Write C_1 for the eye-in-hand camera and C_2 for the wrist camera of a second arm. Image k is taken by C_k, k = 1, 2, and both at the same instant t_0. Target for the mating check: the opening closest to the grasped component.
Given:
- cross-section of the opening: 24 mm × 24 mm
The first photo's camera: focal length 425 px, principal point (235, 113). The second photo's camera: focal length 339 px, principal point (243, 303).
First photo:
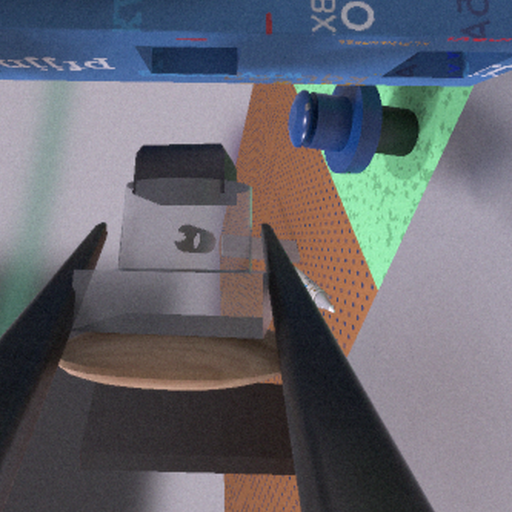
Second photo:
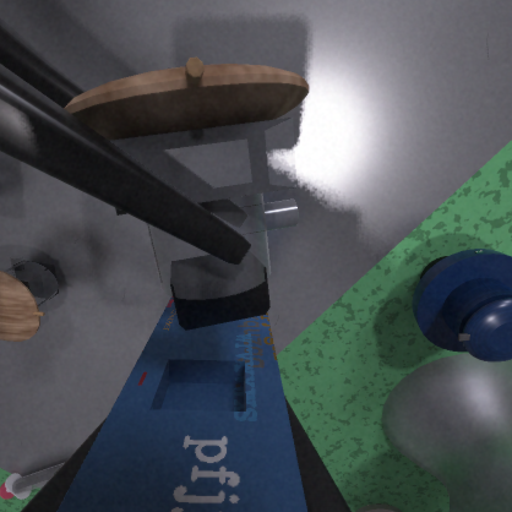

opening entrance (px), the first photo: (191, 62)
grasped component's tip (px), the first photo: (191, 153)
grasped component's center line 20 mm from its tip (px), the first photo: (186, 234)
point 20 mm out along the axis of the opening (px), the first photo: (189, 140)
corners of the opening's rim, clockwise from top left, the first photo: (134, 46), (241, 47), (237, 74), (151, 73)
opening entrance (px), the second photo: (203, 382)
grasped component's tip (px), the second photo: (221, 307)
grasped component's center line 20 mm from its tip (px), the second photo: (208, 230)
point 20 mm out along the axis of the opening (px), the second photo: (202, 317)
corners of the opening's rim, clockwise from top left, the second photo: (168, 359), (244, 361), (246, 411), (149, 409)
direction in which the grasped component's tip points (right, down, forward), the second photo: [0.13, 0.92, 0.38]
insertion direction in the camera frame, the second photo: [-0.04, 0.93, 0.37]
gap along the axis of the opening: 22.9 mm
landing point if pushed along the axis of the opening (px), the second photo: (220, 382)
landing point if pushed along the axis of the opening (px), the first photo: (193, 67)
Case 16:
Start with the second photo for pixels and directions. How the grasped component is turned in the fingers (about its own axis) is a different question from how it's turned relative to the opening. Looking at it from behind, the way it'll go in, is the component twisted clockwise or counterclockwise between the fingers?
counterclockwise
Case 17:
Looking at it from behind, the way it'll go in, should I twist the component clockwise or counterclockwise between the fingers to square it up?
clockwise
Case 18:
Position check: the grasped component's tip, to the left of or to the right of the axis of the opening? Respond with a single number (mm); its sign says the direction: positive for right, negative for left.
4.9
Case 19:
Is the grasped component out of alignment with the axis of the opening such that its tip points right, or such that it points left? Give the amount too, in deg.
right, 10°
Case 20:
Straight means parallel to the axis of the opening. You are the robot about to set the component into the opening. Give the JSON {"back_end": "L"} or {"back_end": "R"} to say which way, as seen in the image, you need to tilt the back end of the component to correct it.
{"back_end": "R"}
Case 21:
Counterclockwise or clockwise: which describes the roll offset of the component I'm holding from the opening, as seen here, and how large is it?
Counterclockwise, 10°.
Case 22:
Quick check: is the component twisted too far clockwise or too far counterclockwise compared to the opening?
counterclockwise
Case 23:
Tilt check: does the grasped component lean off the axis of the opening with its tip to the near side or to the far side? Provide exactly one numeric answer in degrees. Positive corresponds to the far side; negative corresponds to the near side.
0
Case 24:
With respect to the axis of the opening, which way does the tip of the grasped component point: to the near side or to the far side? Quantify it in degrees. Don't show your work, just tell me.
0°
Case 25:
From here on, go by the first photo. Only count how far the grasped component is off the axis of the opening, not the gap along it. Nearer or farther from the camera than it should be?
farther
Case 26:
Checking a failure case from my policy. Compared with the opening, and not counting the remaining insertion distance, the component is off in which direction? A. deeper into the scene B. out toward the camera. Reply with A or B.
A
